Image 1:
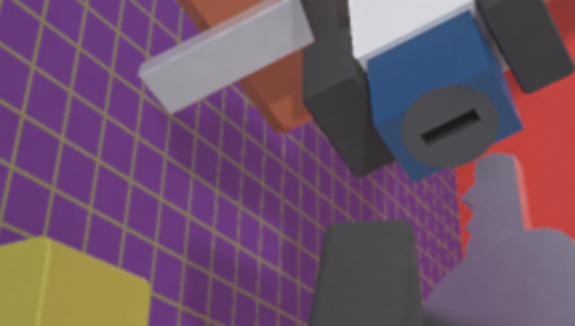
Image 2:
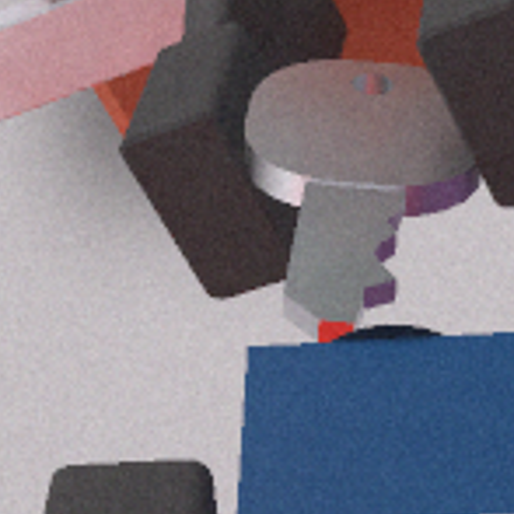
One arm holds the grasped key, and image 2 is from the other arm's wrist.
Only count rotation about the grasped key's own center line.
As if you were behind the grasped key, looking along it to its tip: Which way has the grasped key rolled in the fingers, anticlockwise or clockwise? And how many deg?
anticlockwise, 28.0°
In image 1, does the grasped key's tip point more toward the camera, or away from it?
away
